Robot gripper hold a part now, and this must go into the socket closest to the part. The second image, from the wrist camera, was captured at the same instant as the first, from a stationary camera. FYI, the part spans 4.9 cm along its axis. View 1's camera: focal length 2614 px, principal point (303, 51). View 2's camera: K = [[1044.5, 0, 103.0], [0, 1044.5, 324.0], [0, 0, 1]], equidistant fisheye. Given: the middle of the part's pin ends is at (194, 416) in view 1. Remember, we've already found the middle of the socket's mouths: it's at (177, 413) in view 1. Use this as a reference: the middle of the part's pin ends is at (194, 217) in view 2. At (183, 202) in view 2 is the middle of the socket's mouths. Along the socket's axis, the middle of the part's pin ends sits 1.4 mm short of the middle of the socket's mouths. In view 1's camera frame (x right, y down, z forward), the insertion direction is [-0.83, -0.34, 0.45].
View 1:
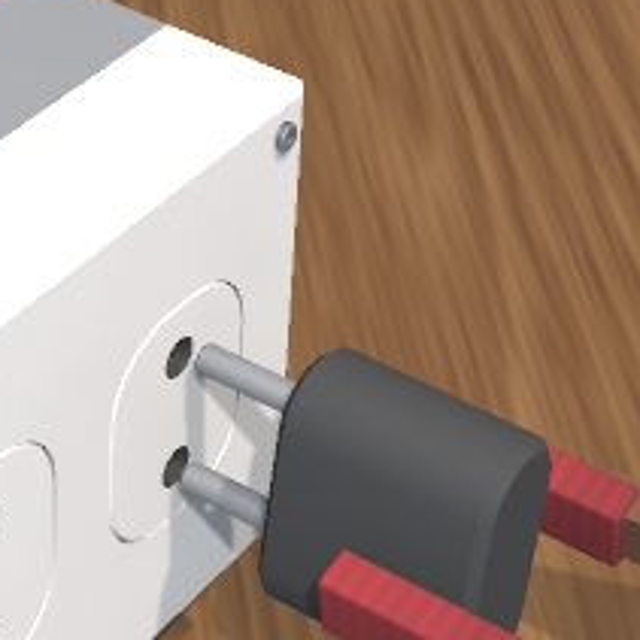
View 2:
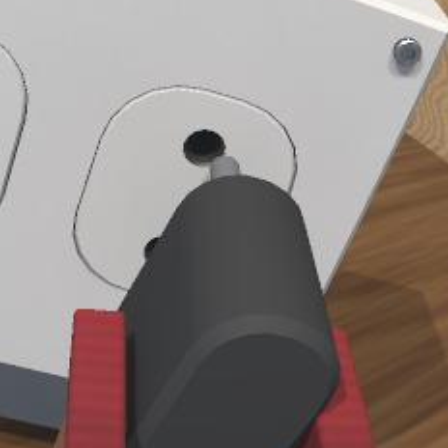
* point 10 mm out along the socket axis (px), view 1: (238, 443)
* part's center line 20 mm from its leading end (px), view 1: (318, 477)
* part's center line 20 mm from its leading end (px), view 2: (202, 296)
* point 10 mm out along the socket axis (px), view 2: (186, 238)
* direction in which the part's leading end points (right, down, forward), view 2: [0.02, -0.61, 0.79]
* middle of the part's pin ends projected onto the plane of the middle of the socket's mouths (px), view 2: (193, 212)
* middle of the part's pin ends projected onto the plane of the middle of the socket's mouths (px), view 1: (186, 412)
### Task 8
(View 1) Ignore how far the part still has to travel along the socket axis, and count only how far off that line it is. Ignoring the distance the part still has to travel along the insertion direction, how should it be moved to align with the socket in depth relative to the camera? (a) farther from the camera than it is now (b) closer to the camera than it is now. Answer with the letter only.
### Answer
b
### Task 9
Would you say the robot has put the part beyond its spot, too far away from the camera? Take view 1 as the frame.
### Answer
Yes
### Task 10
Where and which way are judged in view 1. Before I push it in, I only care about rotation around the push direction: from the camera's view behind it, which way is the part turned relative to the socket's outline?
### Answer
Clockwise
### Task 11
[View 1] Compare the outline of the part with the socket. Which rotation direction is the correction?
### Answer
Counterclockwise
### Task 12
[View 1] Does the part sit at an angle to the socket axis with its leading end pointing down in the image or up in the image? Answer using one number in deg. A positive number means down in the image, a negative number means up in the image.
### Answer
0.0
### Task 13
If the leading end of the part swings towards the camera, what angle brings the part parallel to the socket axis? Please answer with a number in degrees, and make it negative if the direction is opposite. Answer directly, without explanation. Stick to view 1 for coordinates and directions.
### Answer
0.0
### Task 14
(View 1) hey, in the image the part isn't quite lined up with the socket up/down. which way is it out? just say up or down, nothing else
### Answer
up
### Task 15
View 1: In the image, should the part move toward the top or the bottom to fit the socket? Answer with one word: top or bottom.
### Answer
bottom
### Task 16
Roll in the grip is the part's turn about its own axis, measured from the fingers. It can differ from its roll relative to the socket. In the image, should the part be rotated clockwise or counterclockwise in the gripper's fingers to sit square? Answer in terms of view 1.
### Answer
counterclockwise
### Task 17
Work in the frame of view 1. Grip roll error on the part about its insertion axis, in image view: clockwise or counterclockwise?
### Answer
clockwise
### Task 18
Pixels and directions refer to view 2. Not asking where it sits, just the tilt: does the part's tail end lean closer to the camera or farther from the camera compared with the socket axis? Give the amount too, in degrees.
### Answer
0.0 degrees
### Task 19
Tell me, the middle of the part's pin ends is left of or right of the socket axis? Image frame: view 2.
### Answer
right
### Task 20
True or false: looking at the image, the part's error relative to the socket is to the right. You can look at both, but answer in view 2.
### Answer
True
